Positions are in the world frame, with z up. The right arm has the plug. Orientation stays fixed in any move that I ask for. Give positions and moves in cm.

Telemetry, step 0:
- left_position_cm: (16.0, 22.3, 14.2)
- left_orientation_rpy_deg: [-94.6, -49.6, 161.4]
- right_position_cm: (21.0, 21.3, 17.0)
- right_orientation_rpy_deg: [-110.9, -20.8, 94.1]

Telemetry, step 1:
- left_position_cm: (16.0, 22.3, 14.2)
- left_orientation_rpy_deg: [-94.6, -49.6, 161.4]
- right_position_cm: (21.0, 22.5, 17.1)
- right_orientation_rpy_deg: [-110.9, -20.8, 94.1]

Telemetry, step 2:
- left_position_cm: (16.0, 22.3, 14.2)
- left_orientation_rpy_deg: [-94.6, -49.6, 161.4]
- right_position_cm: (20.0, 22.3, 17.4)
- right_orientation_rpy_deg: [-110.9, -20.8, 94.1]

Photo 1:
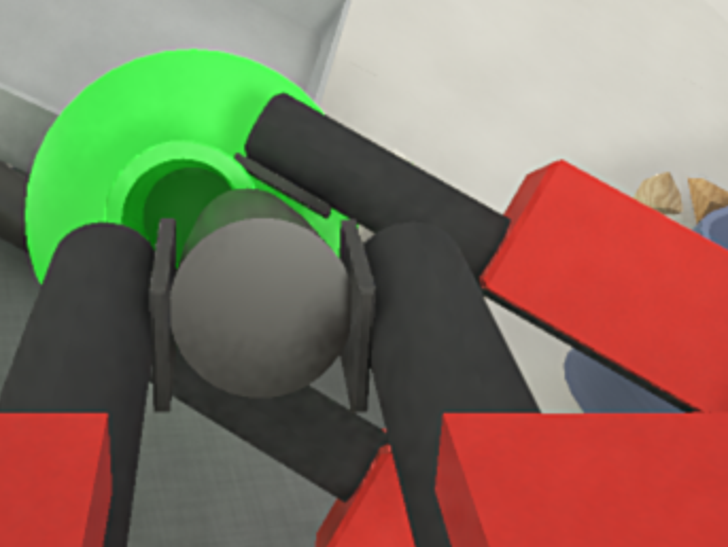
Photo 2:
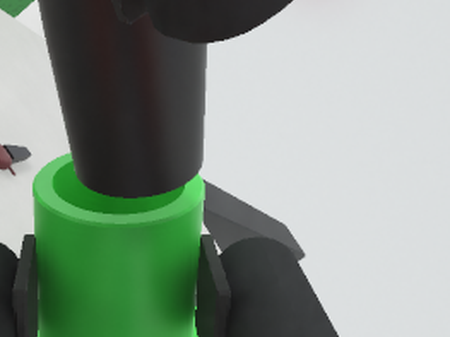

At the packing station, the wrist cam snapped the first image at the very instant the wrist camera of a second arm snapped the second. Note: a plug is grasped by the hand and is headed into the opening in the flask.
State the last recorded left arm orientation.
[-94.6, -49.6, 161.4]

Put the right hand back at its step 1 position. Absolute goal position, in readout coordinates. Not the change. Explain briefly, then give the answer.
Now at (20.0, 22.3, 17.4)
Move by (1.0, 0.2, -0.3)
x: 20.0 + 1.0 = 21.0
y: 22.3 + 0.2 = 22.5
z: 17.4 - 0.3 = 17.1
Answer: (21.0, 22.5, 17.1)
